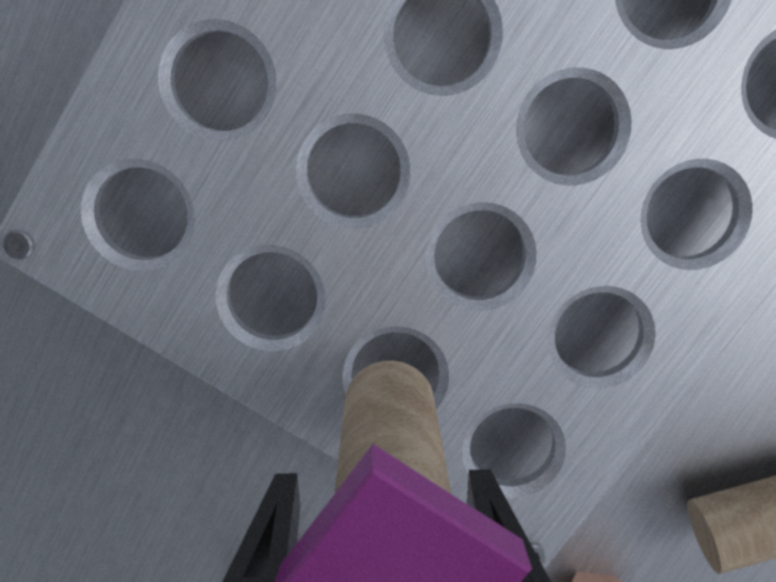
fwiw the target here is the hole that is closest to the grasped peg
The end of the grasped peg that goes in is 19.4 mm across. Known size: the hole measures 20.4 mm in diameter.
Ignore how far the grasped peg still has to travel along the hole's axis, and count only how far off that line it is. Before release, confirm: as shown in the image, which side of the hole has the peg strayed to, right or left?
Left
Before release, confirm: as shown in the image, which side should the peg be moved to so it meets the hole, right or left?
Right
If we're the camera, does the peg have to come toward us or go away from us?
toward us
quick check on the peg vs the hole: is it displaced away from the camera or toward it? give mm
away from the camera, 2.4 mm
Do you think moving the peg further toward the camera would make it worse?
No
